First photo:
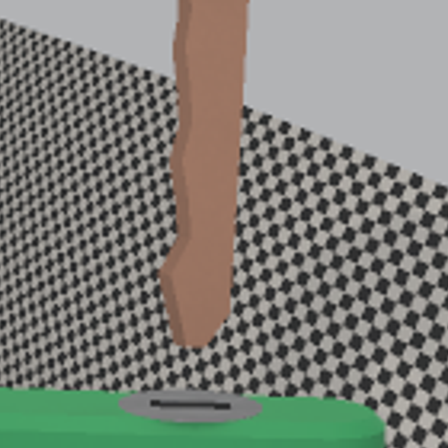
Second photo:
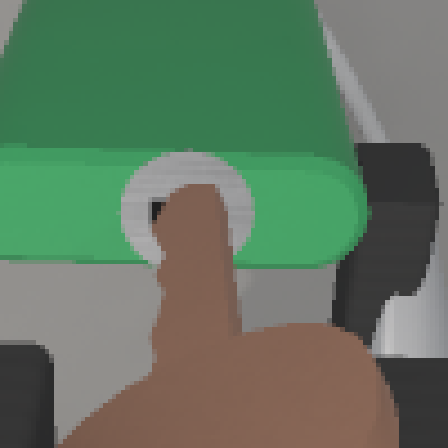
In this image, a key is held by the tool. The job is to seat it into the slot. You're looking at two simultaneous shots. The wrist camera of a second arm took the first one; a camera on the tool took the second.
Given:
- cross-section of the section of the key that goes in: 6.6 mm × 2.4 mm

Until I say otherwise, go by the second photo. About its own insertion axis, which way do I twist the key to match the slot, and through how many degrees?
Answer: Clockwise, through 28.9 degrees.
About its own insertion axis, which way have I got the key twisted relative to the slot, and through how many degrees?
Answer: Counterclockwise, through 28.9 degrees.
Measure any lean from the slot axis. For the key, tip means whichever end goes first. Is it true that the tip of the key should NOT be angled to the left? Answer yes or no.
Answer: yes
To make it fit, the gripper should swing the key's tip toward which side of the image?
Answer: Right
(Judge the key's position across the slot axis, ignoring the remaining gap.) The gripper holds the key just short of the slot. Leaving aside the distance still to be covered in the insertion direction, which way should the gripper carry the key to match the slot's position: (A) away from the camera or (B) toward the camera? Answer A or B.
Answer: A
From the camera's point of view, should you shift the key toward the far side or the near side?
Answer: The far side
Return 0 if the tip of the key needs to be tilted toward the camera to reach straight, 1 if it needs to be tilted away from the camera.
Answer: 0
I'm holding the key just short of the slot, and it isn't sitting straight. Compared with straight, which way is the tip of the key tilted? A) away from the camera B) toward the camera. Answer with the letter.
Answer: A
